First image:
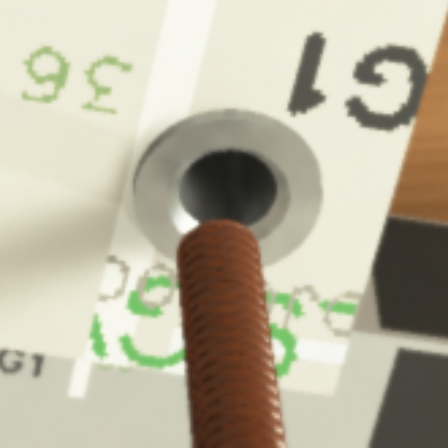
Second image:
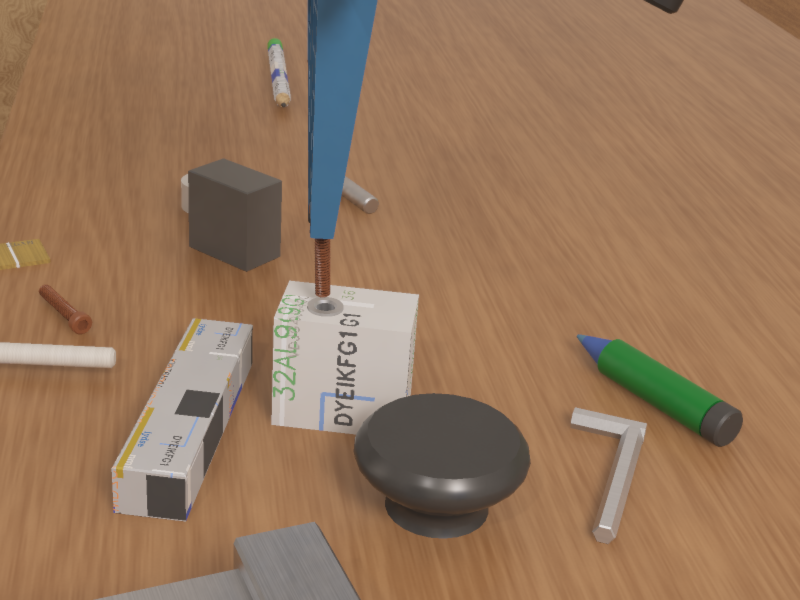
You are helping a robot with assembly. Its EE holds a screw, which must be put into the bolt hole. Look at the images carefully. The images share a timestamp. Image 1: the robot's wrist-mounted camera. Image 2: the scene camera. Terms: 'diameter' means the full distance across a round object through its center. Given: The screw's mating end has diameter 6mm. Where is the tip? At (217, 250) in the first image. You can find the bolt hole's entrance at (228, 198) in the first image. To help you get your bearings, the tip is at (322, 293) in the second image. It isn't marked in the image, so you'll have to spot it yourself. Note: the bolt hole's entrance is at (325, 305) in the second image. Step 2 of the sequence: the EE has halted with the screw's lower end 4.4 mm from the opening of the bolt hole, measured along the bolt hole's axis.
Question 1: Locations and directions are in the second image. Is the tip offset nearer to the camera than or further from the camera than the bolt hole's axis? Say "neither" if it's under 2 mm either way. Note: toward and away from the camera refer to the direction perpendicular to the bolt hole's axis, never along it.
neither

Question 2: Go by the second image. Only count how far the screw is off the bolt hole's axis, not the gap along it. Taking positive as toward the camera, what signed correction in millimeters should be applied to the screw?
+0.8 mm
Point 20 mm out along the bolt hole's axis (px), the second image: (327, 257)
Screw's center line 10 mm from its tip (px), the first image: (228, 352)
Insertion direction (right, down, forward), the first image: [-0.04, -0.40, 0.92]

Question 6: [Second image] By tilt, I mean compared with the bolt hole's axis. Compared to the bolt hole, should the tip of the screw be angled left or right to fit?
Left.
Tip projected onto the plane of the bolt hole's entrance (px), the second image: (322, 304)
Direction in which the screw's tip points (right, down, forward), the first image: [-0.09, -0.43, 0.90]
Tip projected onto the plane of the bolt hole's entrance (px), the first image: (215, 211)
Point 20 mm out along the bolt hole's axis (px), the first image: (237, 394)

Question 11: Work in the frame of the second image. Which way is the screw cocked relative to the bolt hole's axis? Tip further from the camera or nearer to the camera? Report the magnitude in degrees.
Further, 3 degrees

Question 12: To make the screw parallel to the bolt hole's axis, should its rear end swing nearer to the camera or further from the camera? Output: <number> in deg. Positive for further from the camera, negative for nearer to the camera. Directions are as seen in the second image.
3
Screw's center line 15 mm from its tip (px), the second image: (322, 259)
